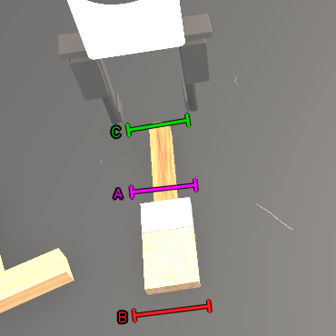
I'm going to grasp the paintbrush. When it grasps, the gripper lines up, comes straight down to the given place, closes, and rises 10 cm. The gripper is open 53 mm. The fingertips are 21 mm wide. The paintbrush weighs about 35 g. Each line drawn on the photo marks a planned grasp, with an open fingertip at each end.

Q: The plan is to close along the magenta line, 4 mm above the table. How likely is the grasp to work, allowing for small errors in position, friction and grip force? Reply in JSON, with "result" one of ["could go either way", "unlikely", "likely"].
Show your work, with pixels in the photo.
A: Open fingertips: (131, 192) and (195, 185)
Way in: clear.
The fingers overlap it by 8 mm from their tips.
Width at the pads: 17 mm
Once gripped, the pads press on it head-on.
Weight: about 35 g
Center of mass: (166, 210), 22 mm horizontally from the middle of where it's gripped
The pads can hold that.
Answer: {"result": "likely"}
